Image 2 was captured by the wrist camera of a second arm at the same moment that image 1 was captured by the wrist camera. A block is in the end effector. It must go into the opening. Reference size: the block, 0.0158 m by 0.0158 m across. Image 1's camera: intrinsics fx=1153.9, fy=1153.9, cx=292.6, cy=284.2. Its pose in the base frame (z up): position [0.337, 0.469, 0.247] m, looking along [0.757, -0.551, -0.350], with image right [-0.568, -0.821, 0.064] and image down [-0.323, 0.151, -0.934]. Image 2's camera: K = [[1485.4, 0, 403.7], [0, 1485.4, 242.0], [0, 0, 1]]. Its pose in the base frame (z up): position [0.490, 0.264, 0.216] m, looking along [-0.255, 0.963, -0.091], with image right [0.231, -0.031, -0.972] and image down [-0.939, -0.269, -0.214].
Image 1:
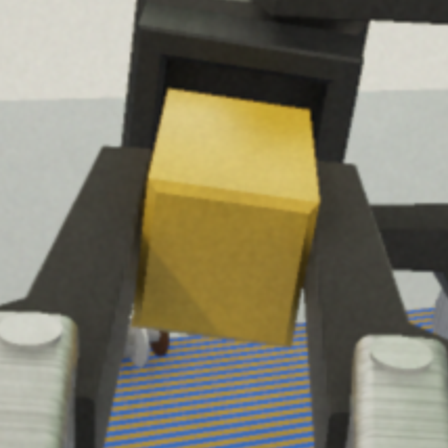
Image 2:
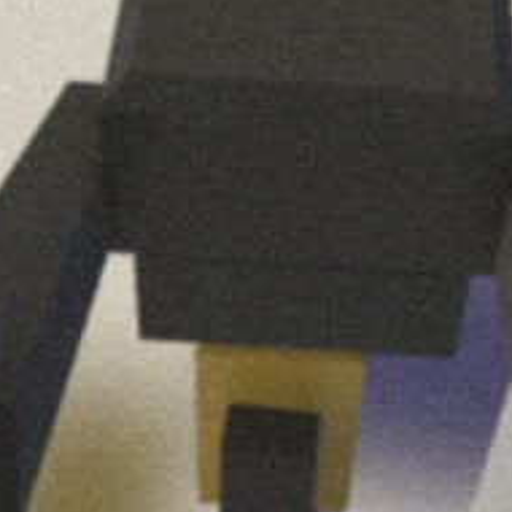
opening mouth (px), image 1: (236, 149)
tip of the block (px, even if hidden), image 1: (229, 162)
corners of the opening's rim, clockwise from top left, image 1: (166, 60), (328, 85), (301, 231), (148, 210)
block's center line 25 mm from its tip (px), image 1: (223, 258)
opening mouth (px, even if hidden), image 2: (305, 235)
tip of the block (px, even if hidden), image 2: (285, 287)
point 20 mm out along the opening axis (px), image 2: (297, 367)
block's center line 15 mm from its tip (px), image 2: (280, 380)
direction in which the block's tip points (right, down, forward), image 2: [0.09, -0.66, -0.74]
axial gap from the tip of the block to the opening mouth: 8.6 mm
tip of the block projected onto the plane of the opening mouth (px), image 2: (288, 227)
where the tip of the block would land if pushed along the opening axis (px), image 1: (231, 136)
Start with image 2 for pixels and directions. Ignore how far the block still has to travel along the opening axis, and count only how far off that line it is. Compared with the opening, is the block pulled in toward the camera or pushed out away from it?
Pushed out
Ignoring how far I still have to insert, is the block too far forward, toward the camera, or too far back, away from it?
It's too far back.
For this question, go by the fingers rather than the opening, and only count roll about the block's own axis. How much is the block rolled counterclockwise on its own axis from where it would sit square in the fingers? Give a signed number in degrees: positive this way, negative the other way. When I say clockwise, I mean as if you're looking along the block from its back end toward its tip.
-4
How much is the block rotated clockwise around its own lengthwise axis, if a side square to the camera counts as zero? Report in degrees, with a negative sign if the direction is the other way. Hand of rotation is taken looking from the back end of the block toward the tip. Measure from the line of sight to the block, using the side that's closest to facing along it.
-1
